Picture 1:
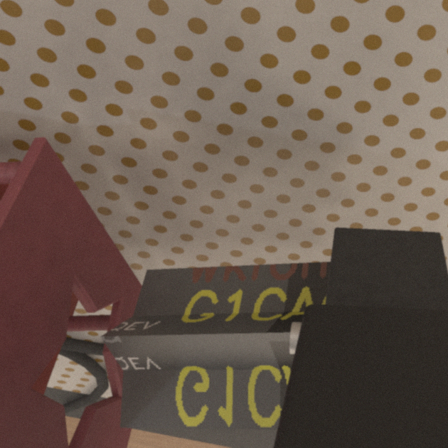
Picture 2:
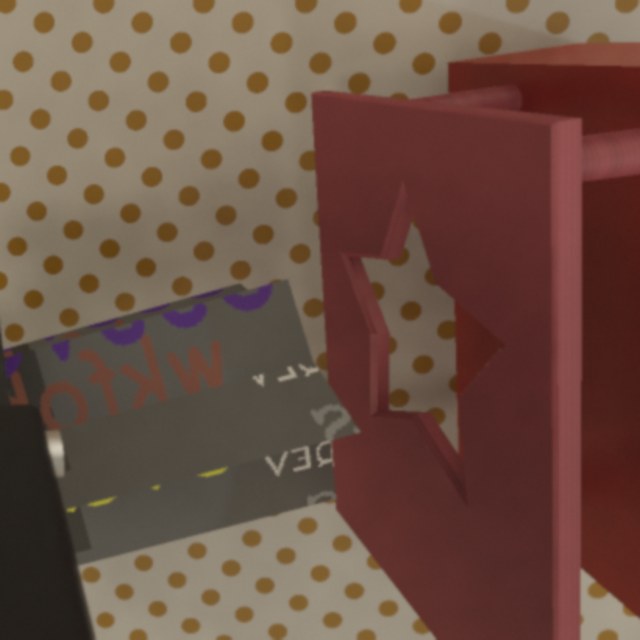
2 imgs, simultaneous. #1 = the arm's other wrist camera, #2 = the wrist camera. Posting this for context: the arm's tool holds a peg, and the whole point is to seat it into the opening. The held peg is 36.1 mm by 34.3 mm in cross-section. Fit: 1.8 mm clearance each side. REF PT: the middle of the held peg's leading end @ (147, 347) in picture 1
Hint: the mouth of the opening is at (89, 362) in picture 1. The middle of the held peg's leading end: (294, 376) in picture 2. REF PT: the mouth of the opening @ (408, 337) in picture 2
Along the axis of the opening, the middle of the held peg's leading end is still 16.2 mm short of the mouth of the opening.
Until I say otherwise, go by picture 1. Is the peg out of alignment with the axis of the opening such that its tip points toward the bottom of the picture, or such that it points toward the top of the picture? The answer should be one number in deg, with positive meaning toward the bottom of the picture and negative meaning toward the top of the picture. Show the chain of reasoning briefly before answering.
Tip at (147, 347)
30 mm back along its center line: (262, 345)
If it were straight, that would be at (268, 343)
The difference has a component of 1.6 px toward the bottom of the picture
At about 4.33 px/mm, that's 1.6 / 4.33 = 0.4 mm
Its rear end leans asin(0.4 / 30) = 1° that way, so its tip points toward the top of the picture
Answer: -1
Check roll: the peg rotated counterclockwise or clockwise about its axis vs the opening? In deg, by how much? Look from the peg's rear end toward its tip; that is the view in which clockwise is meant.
18° clockwise
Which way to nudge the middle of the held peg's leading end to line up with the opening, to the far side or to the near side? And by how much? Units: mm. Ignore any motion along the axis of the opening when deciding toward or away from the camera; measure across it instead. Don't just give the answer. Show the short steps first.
Picture 1: tip at (147, 347), opening at (89, 362)
Picture 2: tip at (294, 376), opening at (408, 337)
Let g be the gap along the axis, d the offset away from picture 1's camera, and s the offset downward in picture 1
s ≈ -3.2 mm
In picture 1 it looks 12.7 mm out along the axis: 0.89 g + 0.45 d + 0.01 s = 12.7
In picture 2 it looks 4.1 mm across the axis (down is positive): -1.0 d - 0.03 s = 4.1
Solving: g = 16.3 mm, d = -4.0 mm
Answer: 4.0 mm to the far side
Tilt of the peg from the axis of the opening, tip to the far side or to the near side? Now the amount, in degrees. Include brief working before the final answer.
Tip at (147, 347)
30 mm back along its center line: (262, 345)
If it were straight, that would be at (268, 343)
The difference has a component of 3.9 px to the near side
At about 0.83 px/mm, that's 3.9 / 0.83 = 4.7 mm
Its rear end leans asin(4.7 / 30) = 9° that way, so its tip points to the far side
Answer: 9° to the far side
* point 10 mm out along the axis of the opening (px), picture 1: (128, 361)
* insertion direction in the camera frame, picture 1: [-1.00, 0.04, 0.02]
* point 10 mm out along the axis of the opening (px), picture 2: (338, 344)
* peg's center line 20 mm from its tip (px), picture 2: (168, 410)
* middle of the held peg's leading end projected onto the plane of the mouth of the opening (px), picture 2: (405, 365)
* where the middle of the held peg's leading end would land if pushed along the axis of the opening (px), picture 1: (82, 349)
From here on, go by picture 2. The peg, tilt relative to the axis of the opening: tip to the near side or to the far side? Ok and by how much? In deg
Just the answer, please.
1° to the far side
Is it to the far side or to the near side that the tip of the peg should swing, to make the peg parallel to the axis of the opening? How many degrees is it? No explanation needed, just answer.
1° to the near side
